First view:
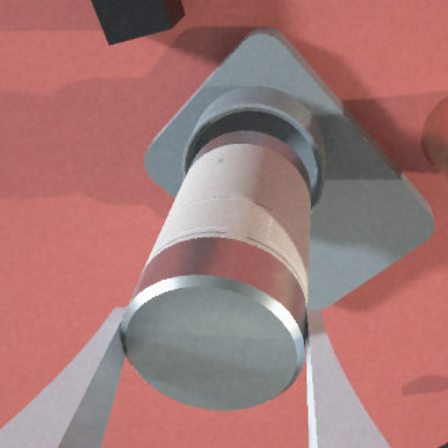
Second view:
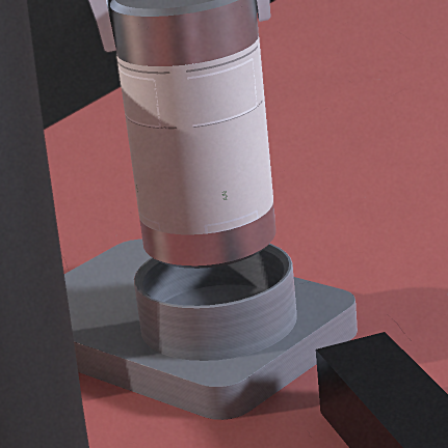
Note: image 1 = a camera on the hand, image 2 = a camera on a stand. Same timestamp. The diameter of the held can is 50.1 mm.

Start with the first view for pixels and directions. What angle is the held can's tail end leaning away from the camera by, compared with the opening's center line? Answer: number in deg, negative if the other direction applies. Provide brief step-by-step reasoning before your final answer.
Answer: If it were straight, the held can would be seen about 27° from end-on
It's seen about 28° from end-on
Its tail end leans 28 - 27 = 1° further from the camera, so its leading end points nearer to the camera
=> 1
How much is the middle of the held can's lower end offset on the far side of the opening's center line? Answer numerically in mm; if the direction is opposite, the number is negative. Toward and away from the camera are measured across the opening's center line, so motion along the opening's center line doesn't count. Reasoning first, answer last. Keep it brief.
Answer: The first view: leading end at (249, 189), opening at (253, 177)
The second view: leading end at (209, 241), opening at (212, 270)
Let g be the gap along the axis, d the offset away from the first view's camera, and s the offset to the right in the first view
s ≈ -0.3 mm
In the first view it looks 5.2 mm out along the axis: 0.44 g + 0.9 d = 5.2
In the second view it looks 10.9 mm out along the axis: 0.9 g + 0.42 d + 0.08 s = 10.9
Solving: g = 12.2 mm, d = -0.2 mm
=> -0.2
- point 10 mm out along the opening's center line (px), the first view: (250, 187)
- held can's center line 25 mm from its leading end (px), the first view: (242, 221)
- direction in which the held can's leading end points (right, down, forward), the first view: [0.08, -0.65, 0.76]
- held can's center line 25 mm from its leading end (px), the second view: (202, 179)
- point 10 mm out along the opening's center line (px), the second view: (209, 246)
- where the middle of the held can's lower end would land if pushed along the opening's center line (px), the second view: (213, 270)
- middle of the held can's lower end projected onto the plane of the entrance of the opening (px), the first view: (252, 176)
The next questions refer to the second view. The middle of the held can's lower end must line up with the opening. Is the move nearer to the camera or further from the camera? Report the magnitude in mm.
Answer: 0.2 mm further
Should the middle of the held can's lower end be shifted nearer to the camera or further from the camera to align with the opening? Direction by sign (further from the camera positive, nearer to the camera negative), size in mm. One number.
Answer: 0.2
